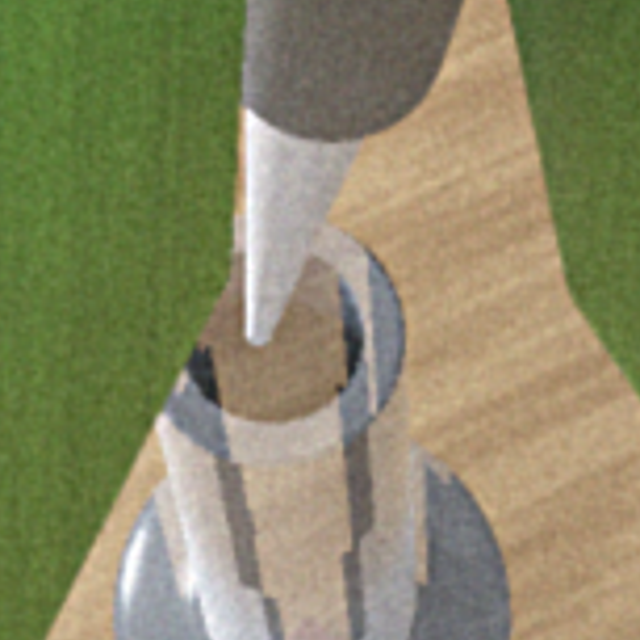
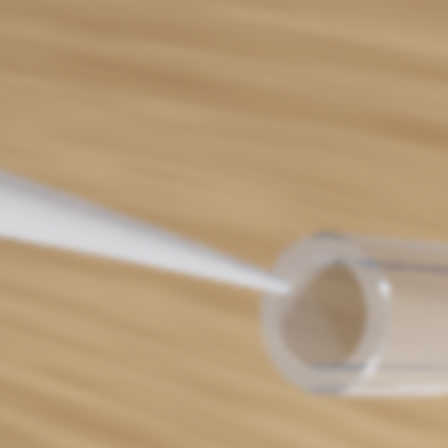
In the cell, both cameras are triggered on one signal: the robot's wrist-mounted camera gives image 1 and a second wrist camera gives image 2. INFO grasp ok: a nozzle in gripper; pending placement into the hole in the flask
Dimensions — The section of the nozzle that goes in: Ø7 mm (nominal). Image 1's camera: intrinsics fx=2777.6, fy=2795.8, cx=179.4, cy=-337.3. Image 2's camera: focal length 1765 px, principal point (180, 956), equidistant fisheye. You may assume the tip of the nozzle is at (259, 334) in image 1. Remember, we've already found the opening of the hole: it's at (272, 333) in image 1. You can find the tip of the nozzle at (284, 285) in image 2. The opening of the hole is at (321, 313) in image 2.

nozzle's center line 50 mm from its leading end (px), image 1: (319, 61)
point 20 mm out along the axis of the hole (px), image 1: (253, 202)
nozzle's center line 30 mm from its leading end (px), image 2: (65, 220)
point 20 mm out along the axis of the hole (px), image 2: (190, 310)
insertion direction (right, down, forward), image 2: [0.68, -0.25, 0.68]
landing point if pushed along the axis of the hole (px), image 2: (339, 288)
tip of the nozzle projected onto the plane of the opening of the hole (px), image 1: (267, 387)
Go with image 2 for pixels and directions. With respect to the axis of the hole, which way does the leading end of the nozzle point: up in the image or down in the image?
down
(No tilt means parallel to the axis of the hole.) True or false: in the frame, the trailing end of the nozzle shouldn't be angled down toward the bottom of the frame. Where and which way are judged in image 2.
False
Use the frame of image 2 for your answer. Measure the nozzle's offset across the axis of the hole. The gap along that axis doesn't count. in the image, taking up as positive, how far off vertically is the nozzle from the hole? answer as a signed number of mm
+3 mm
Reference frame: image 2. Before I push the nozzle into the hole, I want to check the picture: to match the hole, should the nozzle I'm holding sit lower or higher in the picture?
lower
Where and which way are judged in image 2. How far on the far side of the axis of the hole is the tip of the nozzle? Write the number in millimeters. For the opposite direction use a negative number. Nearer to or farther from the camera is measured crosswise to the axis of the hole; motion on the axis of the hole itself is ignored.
-2
